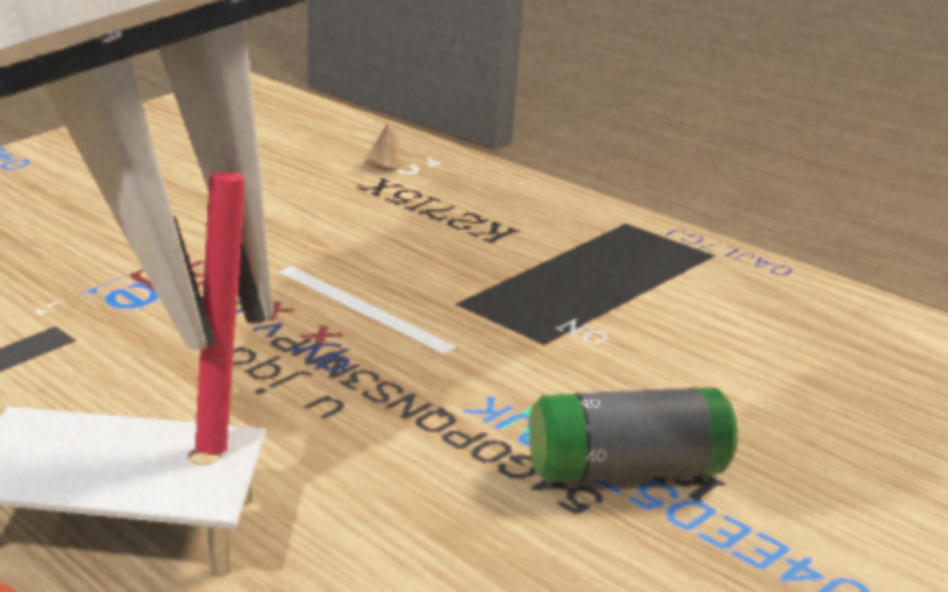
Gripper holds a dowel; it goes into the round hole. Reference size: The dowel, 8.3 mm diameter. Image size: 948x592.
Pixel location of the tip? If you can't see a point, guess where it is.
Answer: (210, 449)

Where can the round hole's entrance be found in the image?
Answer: (204, 455)

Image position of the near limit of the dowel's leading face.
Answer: (211, 455)

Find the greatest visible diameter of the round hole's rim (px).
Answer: 34

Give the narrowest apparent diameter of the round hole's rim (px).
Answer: 19

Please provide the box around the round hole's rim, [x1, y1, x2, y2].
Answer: [186, 446, 221, 465]

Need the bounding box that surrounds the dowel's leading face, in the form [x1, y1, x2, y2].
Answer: [196, 443, 225, 455]

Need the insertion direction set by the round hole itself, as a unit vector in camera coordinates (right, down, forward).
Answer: [0.05, 0.85, 0.53]

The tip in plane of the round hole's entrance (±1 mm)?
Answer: yes

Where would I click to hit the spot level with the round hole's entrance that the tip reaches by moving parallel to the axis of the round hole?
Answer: (211, 452)

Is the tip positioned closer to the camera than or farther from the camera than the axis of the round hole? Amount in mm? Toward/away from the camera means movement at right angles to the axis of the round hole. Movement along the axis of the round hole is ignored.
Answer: 1 mm farther

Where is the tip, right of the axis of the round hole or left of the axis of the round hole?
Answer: right

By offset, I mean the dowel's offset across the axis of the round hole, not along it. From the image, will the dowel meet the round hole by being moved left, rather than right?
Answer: Yes

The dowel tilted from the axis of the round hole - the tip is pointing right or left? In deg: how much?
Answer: 6° left

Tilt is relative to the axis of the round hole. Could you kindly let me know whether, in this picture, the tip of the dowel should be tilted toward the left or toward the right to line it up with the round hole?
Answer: The tip should be tilted toward the right.

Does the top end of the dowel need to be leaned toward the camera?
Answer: Yes

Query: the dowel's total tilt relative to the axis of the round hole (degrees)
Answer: 13
